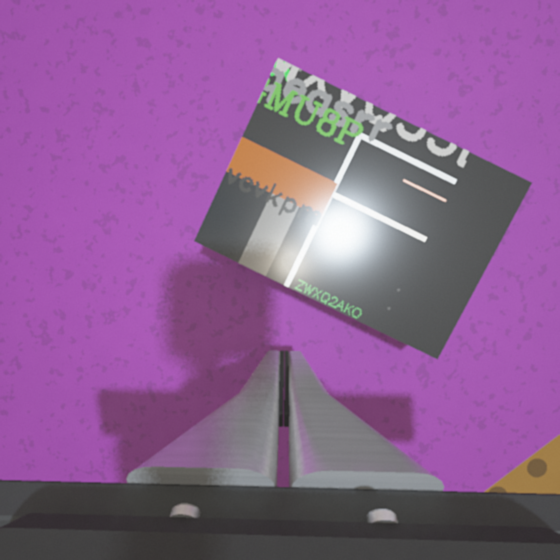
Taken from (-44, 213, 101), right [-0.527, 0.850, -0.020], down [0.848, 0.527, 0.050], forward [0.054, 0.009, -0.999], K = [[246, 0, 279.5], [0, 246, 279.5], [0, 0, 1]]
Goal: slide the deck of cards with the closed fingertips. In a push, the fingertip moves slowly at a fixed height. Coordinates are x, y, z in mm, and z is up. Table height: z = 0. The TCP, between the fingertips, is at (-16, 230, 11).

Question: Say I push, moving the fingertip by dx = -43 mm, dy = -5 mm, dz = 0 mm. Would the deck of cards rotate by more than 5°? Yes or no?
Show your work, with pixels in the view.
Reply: The push goes from (284, 356) to (334, 250).
In the view, it goes mostly up.
The center of mass is at (352, 218).
The push's line passes through the center of mass.
Pushing up, through the center of mass, slides it with almost no turn.
Answer: No

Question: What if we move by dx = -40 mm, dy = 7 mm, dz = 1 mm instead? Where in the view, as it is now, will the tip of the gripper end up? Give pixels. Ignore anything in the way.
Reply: (358, 276)

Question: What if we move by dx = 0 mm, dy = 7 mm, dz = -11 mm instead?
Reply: (297, 355)
